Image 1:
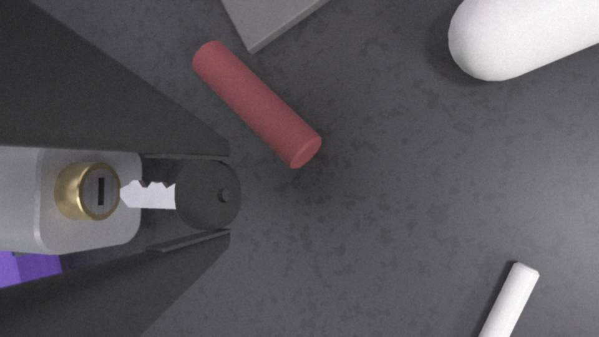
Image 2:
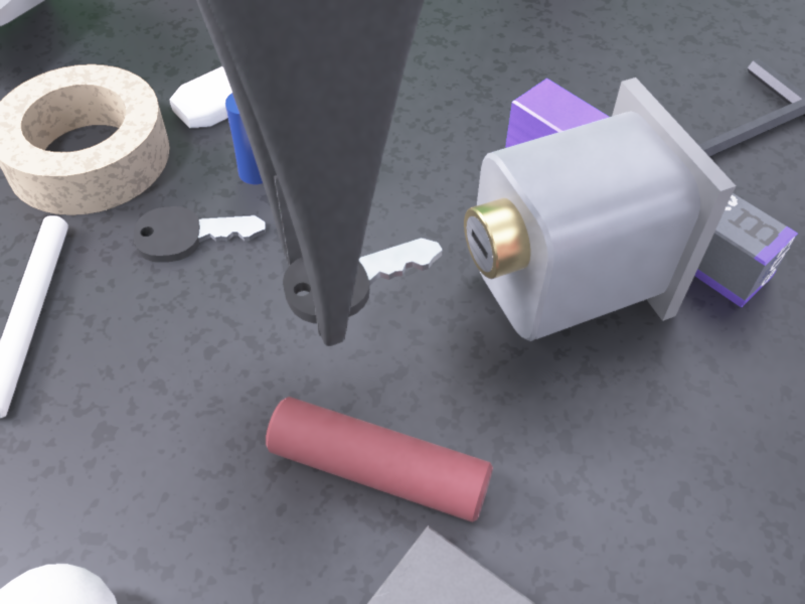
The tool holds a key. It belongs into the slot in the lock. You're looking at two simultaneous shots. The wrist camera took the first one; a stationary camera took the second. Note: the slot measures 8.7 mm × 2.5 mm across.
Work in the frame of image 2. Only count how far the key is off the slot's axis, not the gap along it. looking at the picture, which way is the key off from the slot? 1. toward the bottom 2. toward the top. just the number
2

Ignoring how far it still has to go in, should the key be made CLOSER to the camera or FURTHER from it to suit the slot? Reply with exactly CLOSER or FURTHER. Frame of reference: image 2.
FURTHER

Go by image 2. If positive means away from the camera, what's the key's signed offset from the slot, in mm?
-2 mm
